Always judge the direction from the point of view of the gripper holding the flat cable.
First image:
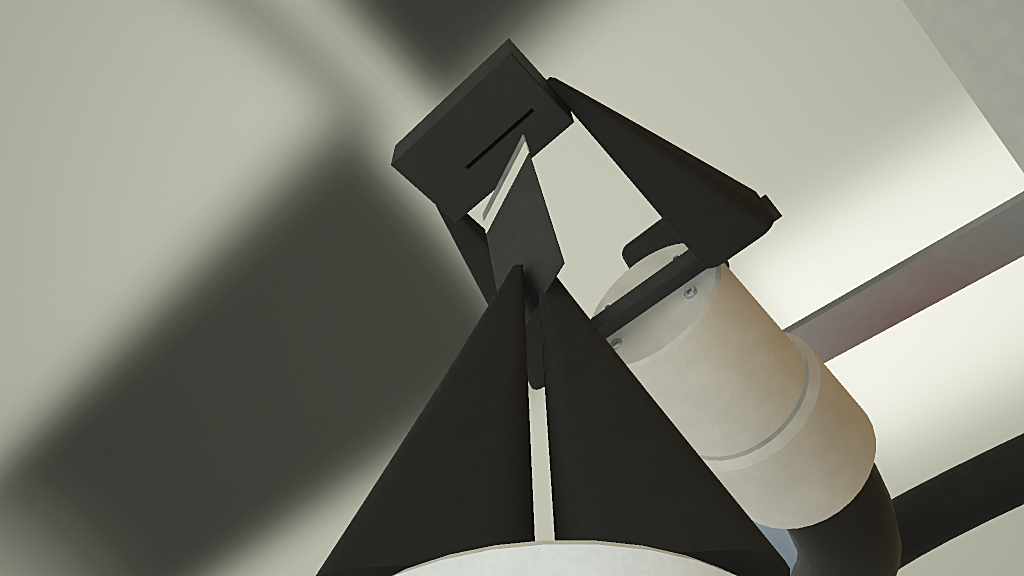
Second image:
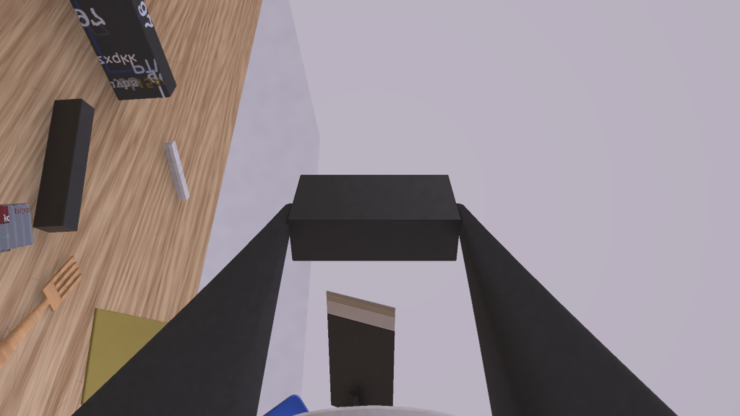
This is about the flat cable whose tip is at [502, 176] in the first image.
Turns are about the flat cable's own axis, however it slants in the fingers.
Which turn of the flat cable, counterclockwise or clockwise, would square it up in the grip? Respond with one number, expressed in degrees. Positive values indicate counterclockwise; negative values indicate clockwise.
29
